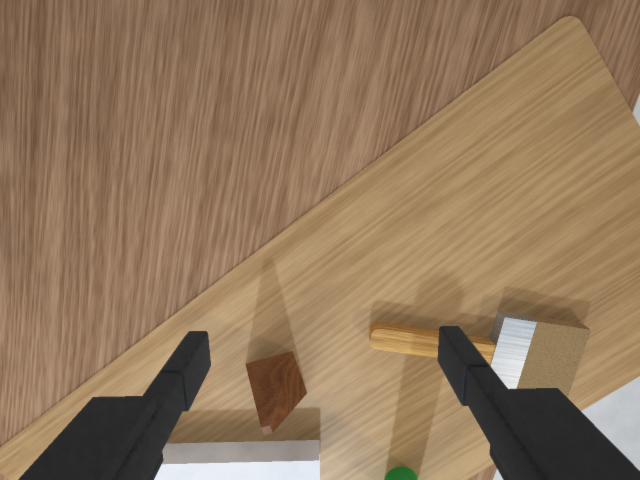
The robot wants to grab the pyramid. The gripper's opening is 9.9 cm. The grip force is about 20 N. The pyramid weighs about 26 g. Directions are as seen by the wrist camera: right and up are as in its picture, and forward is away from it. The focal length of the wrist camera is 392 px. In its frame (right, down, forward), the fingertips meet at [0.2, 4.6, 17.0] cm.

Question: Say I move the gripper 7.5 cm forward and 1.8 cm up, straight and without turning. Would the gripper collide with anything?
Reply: No

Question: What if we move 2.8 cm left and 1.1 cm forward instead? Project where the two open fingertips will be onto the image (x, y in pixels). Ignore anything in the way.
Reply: [156, 342] and [370, 337]

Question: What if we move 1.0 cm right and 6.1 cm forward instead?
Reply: [255, 320] and [423, 316]

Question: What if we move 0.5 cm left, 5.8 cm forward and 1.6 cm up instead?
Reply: [229, 293] and [399, 290]

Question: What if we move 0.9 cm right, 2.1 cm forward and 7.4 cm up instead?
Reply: [240, 184] and [443, 180]
